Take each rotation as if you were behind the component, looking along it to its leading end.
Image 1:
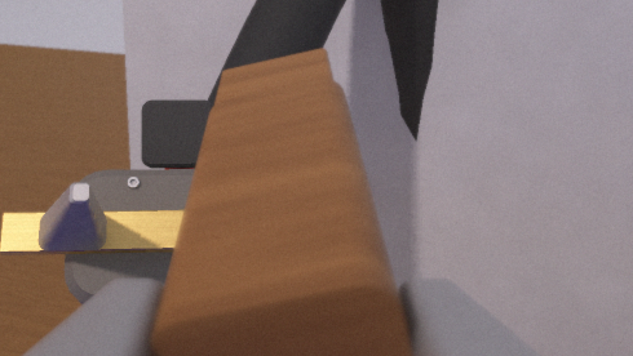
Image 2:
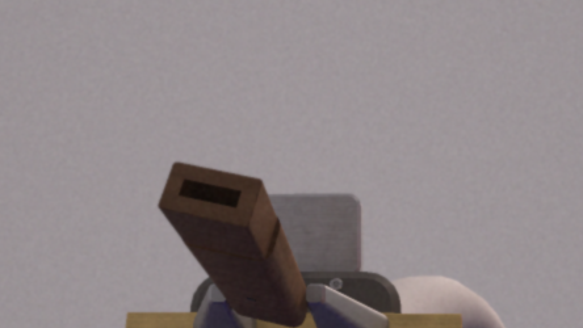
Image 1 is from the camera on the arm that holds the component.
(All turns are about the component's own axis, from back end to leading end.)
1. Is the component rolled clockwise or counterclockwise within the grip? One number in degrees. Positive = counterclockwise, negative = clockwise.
+13

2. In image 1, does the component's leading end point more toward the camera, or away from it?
Away

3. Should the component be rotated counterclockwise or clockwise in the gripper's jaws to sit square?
Clockwise
